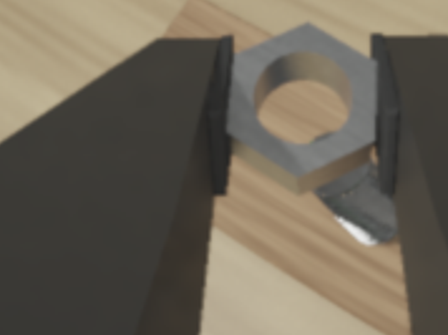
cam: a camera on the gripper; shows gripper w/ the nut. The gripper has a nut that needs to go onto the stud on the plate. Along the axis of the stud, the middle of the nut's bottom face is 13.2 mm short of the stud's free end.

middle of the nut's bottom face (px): [303, 122]
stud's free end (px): [333, 162]
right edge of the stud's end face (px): [367, 159]
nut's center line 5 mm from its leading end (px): [303, 104]
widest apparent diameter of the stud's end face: 70 px
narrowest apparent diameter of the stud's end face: 64 px
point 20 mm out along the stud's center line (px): [284, 98]
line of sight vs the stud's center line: 21°
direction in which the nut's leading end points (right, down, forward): [0.02, 0.50, 0.87]
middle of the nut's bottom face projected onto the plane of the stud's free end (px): [332, 161]

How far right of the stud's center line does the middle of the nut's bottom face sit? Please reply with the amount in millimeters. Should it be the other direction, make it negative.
-0.1

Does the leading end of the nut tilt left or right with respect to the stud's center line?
left
